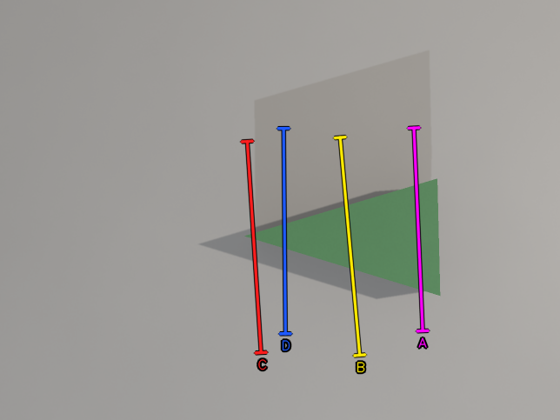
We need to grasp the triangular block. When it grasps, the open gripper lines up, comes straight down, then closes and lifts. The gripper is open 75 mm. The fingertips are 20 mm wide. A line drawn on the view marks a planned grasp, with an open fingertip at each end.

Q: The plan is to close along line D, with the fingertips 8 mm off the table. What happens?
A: It's held firmly, and lifts cleanly.
